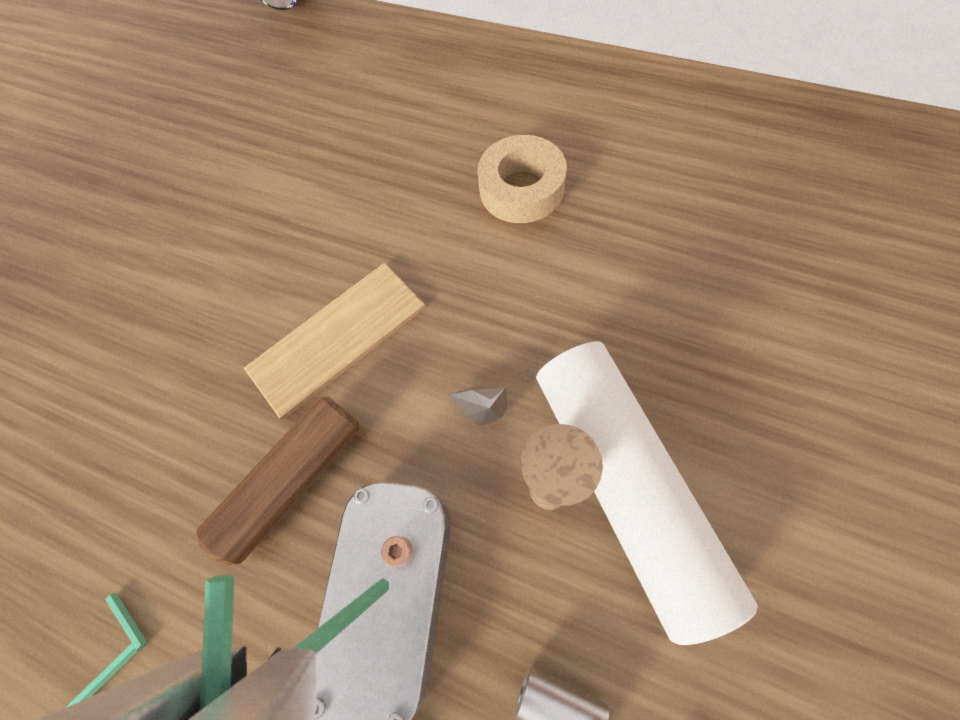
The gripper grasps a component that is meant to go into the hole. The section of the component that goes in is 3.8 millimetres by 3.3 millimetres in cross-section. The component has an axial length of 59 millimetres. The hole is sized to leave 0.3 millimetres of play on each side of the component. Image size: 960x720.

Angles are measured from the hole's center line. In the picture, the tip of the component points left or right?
right
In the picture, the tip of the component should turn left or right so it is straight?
left
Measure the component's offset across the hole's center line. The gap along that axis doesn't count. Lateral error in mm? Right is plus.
3 mm
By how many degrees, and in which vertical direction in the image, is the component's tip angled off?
15° up
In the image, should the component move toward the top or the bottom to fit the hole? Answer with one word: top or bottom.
top
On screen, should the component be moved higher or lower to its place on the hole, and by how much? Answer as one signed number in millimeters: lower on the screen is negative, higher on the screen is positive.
+8 mm
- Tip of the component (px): (383,585)
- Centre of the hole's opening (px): (394,551)
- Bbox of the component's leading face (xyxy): [377, 577, 389, 592]
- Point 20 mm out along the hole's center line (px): (376,551)
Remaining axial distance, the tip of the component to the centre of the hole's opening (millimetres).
Hard to tell from nearly end-on: roughly 14 to 30 mm. A look from the side would help.
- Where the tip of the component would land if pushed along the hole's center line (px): (402,580)
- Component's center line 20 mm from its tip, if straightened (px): (358,591)
